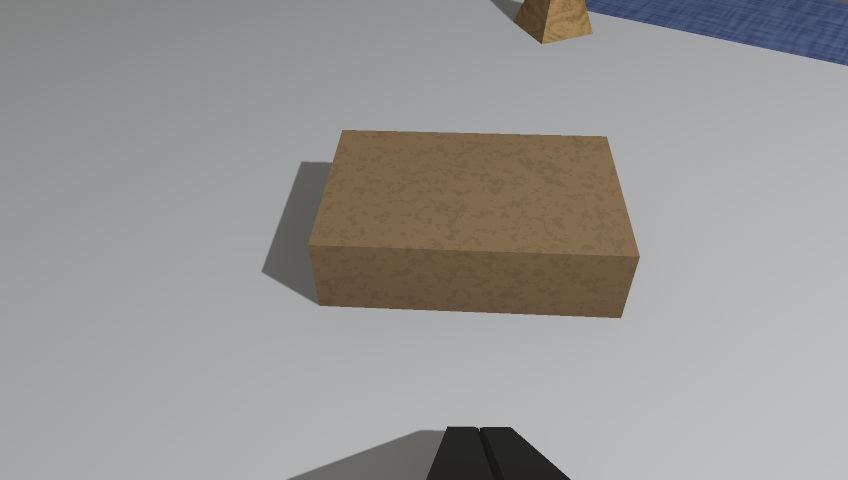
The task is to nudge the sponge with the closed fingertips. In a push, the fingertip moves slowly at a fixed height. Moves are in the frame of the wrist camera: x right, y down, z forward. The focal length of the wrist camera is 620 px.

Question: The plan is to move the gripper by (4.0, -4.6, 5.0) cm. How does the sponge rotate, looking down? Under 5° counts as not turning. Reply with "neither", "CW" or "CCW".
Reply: CCW
